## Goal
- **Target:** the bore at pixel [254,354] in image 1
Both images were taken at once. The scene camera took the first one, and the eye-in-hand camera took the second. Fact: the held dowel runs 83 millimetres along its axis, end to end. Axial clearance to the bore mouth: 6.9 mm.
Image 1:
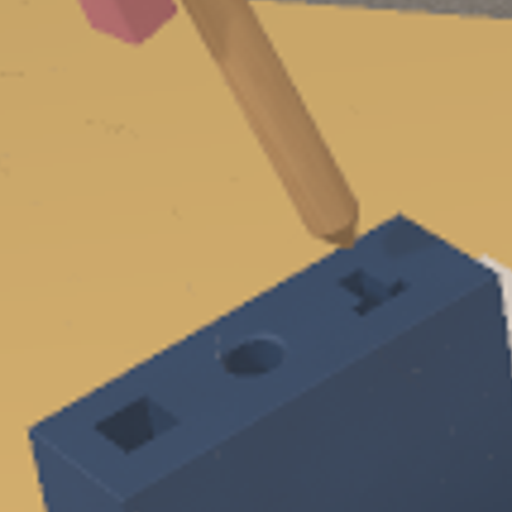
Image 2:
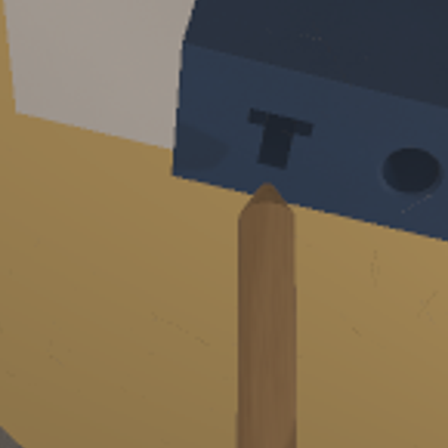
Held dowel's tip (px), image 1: [348, 245]
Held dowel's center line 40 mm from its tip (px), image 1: [239, 46]
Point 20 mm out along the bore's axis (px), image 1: [234, 250]
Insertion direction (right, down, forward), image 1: [0.11, 0.90, 0.42]
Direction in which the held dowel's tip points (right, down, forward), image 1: [0.40, 0.85, 0.34]
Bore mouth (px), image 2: [409, 174]
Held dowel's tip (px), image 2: [266, 187]
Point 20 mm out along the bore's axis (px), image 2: [398, 265]
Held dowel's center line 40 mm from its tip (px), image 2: [266, 421]
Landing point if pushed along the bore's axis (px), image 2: [273, 157]
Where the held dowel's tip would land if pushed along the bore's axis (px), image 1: [354, 280]

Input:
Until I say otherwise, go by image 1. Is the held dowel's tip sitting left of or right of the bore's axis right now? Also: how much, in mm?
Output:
Right, 18 mm

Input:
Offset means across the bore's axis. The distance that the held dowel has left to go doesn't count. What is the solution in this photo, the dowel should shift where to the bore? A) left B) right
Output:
A

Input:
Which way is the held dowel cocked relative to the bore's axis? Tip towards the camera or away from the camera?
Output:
Towards

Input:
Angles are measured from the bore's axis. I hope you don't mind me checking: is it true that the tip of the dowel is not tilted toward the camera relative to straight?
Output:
No

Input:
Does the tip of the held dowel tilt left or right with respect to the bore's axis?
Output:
Right

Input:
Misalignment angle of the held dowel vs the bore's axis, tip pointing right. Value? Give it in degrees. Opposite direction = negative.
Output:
17

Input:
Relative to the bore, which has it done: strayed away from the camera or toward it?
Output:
away

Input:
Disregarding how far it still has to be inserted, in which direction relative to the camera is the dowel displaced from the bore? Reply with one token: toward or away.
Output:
away

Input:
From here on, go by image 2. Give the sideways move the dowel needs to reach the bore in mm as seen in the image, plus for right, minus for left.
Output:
+23 mm

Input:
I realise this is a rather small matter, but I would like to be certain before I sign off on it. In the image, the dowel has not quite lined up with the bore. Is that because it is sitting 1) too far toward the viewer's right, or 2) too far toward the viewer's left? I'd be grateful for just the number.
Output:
2
